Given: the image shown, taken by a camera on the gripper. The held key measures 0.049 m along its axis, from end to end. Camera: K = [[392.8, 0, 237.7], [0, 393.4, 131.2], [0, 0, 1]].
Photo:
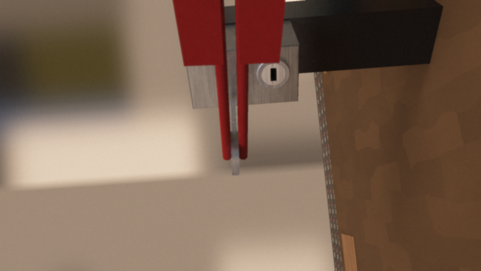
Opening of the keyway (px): (273, 74)
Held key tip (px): (233, 101)
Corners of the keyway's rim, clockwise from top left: (270, 68), (276, 67), (276, 80), (270, 81)
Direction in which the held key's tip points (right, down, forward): [-0.04, -0.71, 0.70]
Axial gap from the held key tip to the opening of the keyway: 1.7 mm
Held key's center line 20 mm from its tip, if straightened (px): (233, 121)
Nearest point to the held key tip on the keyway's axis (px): (273, 76)
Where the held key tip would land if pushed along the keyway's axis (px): (232, 100)
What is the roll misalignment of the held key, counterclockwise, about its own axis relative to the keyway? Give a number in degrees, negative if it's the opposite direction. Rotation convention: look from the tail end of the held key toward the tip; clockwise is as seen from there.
-3
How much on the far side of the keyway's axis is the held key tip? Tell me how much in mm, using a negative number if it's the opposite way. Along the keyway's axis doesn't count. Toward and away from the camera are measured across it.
+12.9
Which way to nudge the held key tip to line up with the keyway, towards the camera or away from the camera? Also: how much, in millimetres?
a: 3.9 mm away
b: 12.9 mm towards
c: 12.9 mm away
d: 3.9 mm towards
b
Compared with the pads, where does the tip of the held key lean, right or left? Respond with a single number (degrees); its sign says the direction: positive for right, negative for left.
0
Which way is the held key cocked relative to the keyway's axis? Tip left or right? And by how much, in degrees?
1° right
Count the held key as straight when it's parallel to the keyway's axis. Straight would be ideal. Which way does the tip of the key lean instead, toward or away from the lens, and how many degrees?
Toward the lens, 10°
